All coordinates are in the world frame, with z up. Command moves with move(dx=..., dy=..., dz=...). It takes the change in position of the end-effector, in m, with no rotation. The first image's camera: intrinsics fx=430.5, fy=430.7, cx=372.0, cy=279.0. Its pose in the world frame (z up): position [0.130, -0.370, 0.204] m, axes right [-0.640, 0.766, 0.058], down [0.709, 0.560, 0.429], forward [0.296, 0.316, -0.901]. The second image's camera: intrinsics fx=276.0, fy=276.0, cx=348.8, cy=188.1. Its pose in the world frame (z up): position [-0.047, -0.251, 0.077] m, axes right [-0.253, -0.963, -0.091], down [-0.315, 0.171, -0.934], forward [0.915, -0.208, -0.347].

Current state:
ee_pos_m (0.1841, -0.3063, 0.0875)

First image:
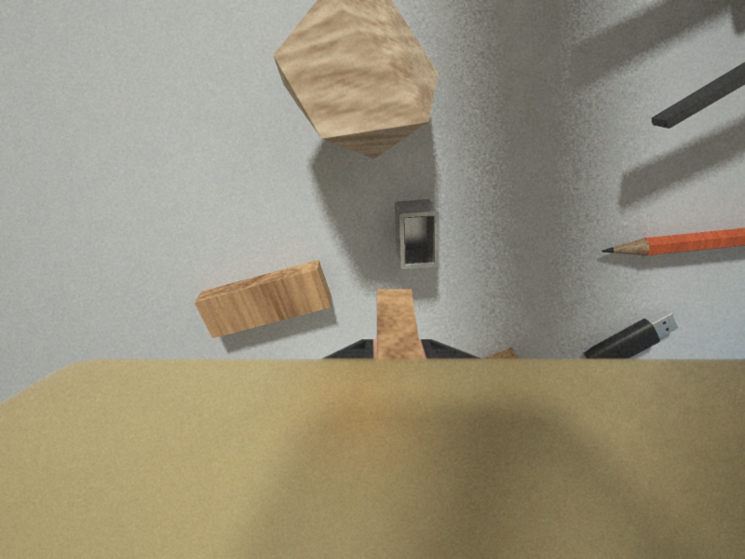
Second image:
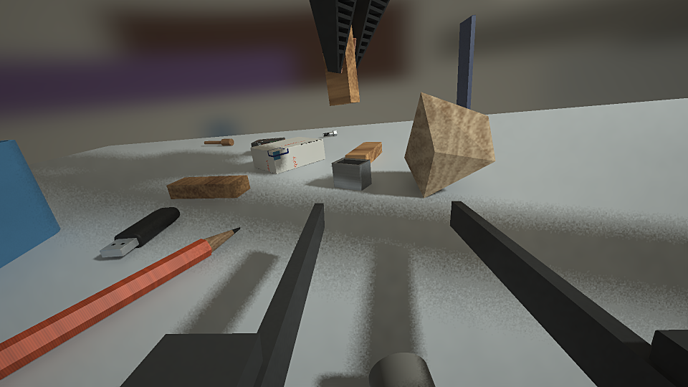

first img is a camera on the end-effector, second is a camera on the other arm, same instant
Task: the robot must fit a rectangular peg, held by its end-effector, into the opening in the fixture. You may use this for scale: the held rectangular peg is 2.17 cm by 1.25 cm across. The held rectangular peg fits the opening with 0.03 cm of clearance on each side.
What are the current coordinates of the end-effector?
(0.1841, -0.3063, 0.0875)
